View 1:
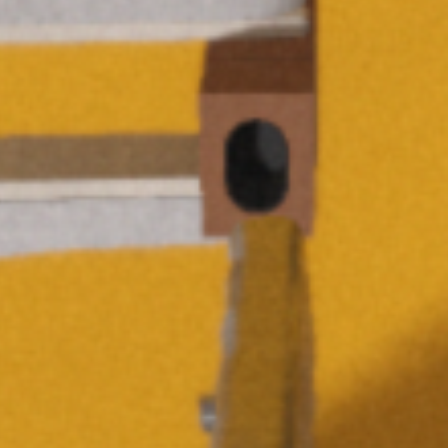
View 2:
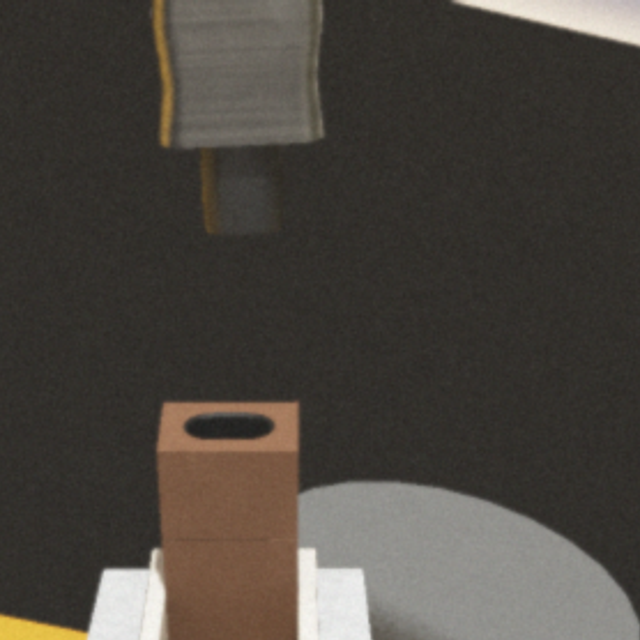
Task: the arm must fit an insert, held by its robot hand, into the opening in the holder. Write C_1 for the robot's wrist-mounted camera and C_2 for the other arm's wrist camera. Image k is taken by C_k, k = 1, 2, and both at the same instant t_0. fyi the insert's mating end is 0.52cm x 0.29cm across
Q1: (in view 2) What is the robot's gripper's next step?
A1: Roll the insert 5 degrees clockwise, as seen from its back end. Move the insert 1.3 mm left and 1.5 mm towards the camera. Then slide it straight in.

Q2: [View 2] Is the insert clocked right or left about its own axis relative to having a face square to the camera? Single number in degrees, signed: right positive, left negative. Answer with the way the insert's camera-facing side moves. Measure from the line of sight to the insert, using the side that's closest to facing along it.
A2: 3

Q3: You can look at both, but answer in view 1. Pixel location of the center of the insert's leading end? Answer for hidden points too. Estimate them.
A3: (275, 264)

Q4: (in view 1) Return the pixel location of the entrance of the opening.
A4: (256, 166)

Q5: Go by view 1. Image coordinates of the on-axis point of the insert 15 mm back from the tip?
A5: (269, 360)

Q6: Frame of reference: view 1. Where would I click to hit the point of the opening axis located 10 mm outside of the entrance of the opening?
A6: (251, 222)

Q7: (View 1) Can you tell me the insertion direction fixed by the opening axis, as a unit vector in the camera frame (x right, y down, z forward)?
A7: [0.01, -0.52, 0.85]

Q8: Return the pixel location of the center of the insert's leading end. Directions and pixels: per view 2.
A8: (244, 227)

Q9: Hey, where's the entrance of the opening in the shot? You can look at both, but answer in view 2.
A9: (229, 426)

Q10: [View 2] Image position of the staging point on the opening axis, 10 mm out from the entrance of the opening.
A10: (225, 288)

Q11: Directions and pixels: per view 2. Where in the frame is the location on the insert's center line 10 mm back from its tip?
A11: (238, 68)

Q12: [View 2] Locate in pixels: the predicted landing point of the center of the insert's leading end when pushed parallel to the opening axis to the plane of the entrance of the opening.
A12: (248, 416)

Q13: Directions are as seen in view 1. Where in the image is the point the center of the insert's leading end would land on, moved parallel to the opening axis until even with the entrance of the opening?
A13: (280, 186)
